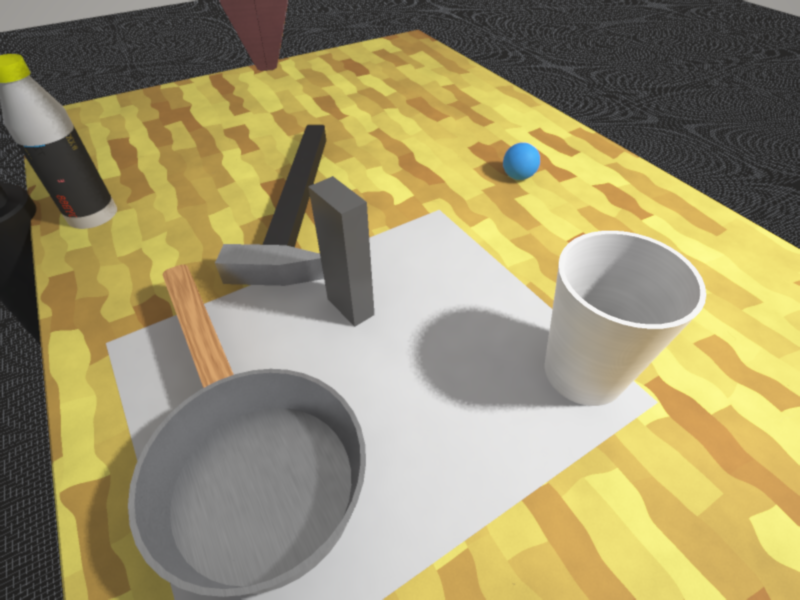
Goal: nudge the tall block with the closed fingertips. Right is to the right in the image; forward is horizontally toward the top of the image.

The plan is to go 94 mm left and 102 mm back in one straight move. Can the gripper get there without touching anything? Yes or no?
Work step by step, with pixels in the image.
Path of the gripper's tip: (267, 70) to (76, 142)
Height above the table: 185 mm to 185 mm
Nothing is in the way.
Answer: Yes
